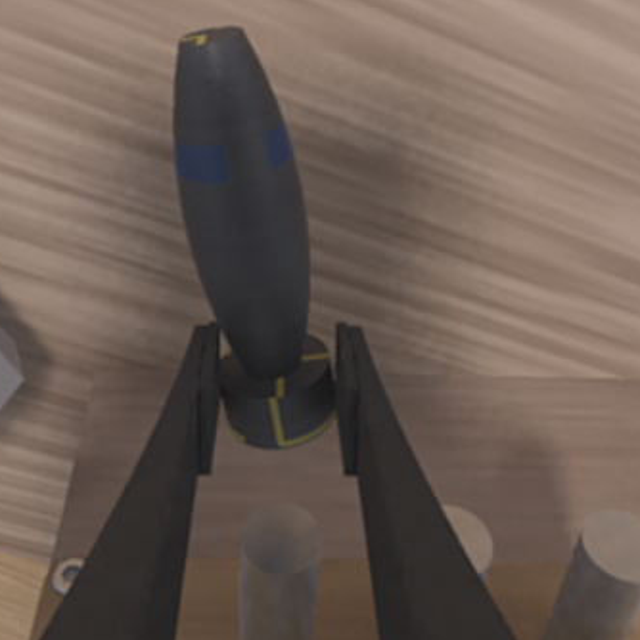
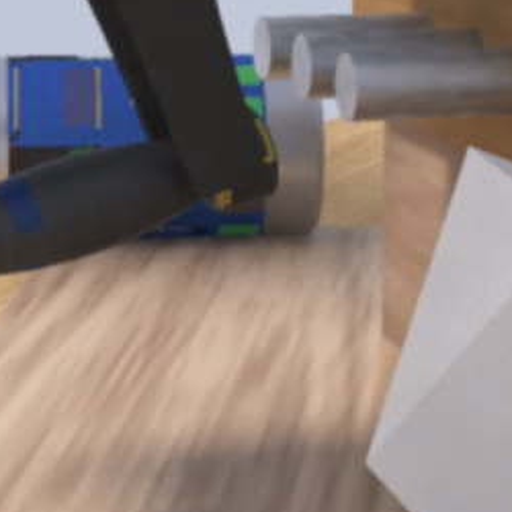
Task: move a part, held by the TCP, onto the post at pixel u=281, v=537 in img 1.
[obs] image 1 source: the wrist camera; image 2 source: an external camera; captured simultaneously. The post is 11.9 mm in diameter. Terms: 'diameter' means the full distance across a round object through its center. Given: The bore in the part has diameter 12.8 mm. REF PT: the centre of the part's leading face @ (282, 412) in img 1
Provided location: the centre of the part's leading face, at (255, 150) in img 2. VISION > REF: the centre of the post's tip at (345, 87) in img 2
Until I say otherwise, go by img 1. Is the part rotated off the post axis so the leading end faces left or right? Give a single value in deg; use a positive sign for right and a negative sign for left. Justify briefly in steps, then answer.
Leading end at (282, 412)
50 mm back along its center line: (221, 93)
If it were straight, that would be at (295, 124)
The difference has a component of 78.2 px left
At about 8.24 px/mm, that's 78.2 / 8.24 = 9.5 mm
Its back end leans asin(9.5 / 50) = 11° that way, so its leading end points right
=> +11

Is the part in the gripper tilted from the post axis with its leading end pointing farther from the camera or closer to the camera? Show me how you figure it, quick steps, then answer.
If it were straight, the part would be seen about 40° from end-on
It's seen about 52° from end-on
Its back end leans 52 - 40 = 12° farther from the camera, so its leading end points closer to the camera
=> closer

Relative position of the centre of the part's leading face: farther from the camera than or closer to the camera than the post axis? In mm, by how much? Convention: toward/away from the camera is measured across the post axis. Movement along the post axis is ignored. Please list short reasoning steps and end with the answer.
Img 1: leading end at (282, 412), post at (281, 537)
Img 2: leading end at (255, 150), post at (345, 87)
Let g be the gap along the axis, d the offset away from img 1's camera, and s the offset to the right in img 1
s ≈ -0.6 mm
In img 1 it looks 16.9 mm out along the axis: 0.54 g + 0.84 d = 16.9
In img 2 it looks 15.4 mm out along the axis: 0.95 g + 0.06 d + 0.3 s = 15.4
Solving: g = 15.8 mm, d = 10.0 mm
=> 10.0 mm farther

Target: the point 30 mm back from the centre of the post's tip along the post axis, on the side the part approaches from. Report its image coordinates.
(287, 400)

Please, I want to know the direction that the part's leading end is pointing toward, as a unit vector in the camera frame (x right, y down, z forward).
[0.16, 0.92, 0.36]

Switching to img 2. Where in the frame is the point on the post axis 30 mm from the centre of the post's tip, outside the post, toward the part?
(171, 94)

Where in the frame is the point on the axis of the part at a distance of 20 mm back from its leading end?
(147, 184)

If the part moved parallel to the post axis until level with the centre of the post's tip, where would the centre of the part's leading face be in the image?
(345, 145)

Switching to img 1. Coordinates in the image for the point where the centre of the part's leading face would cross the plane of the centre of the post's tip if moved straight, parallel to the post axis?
(279, 479)

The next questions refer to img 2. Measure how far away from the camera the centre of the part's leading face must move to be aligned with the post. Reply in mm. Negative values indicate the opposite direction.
-1.4

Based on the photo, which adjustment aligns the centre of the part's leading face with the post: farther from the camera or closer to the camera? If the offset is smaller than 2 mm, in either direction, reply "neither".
neither
